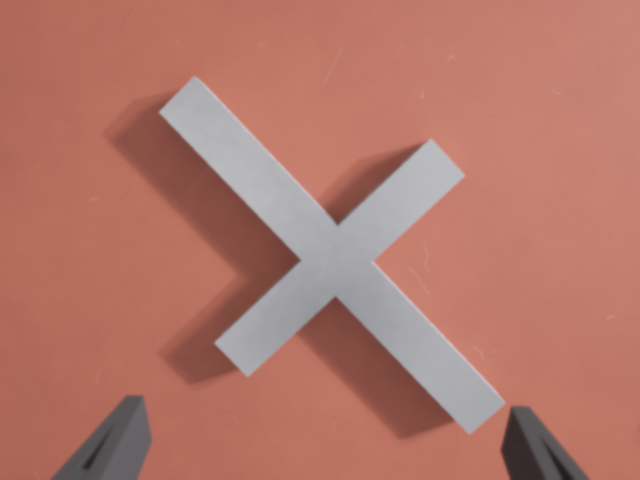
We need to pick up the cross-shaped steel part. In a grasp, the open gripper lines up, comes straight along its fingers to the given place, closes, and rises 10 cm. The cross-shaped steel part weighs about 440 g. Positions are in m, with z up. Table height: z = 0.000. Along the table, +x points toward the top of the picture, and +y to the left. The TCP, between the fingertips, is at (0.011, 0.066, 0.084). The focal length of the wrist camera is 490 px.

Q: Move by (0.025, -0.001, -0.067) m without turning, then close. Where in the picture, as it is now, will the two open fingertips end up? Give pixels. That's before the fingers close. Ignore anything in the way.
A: (217, 263) and (442, 268)

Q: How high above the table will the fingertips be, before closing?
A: 0.017 m

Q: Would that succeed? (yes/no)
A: no
